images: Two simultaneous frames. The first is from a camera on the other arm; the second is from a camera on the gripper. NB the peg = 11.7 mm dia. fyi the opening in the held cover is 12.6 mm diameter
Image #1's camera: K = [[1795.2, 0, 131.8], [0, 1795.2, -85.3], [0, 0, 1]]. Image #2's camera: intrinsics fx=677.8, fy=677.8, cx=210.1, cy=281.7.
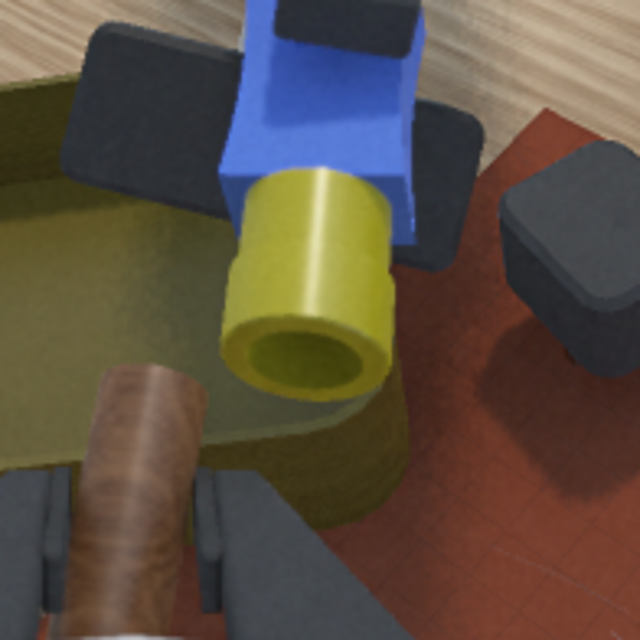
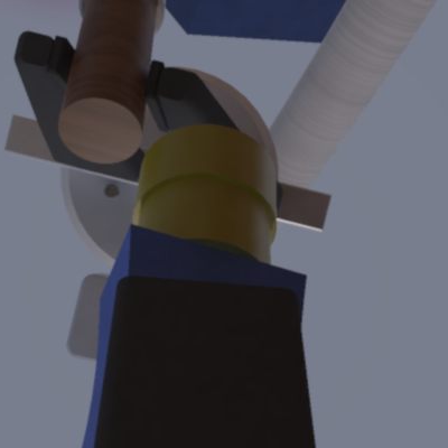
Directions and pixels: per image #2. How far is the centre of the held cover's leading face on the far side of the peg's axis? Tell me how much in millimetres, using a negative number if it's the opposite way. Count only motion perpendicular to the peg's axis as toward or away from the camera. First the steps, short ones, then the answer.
Image #2: leading end at x=208, y=177, peg at x=100, y=132
Image #1: leading end at x=304, y=360, peg at x=154, y=389
Let g be the gap along the axis, d the offset away from image #2's camera, and s the offset to the right in image #2
s ≈ 15.4 mm
In image #2 it looks 3.0 mm out along the axis: 0.66 g + 0.75 d - 0.09 s = 3.0
In image #1 it looks 6.1 mm out along the axis: 0.91 g + 0.42 d + 0.03 s = 6.1
Solving: g = 5.9 mm, d = 0.7 mm
Answer: +0.7
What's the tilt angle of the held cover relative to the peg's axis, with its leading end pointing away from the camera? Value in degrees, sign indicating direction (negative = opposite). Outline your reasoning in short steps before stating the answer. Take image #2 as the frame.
Leading end at x=208, y=177
10 mm back along its center line: x=204, y=230
If it were straight, that would be at x=206, y=232
The difference has a component of 1.6 px toward the camera
At about 5.26 px/mm, that's 1.6 / 5.26 = 0.3 mm
Its tail end leans asin(0.3 / 10) = 2° that way, so its leading end points away from the camera
Answer: +2
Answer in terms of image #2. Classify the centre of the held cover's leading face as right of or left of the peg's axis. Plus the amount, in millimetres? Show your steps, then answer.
Leading end at x=208, y=177, peg at x=100, y=132
Gap along the axis ≈ 6.1 mm
Pushed straight on, it lands at x=209, y=147
Its miss has a component of 109.7 px right
Scale that way ≈ 7.12 px/mm
Offset = 109.7 / 7.12 = 15.4 mm
Answer: 15.4 mm right
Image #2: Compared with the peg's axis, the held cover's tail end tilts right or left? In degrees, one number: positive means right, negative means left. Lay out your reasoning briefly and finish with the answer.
Leading end at x=208, y=177
10 mm back along its center line: x=204, y=230
If it were straight, that would be at x=206, y=232
The difference has a component of 2.9 px left
At about 7.78 px/mm, that's 2.9 / 7.78 = 0.4 mm
Its tail end leans asin(0.4 / 10) = 2° that way, so its leading end points right
Answer: -2
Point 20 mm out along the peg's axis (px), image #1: x=184, y=228
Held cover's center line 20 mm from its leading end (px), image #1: x=318, y=204
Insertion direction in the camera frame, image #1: [-0.18, 0.75, -0.63]
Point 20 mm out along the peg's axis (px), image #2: x=81, y=240
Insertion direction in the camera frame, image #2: [0.02, -0.79, 0.61]
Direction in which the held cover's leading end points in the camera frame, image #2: [0.05, -0.77, 0.64]
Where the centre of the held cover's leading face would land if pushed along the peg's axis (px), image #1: x=297, y=412
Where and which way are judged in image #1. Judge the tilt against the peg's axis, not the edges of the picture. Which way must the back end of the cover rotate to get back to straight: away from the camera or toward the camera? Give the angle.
Toward the camera, 2°
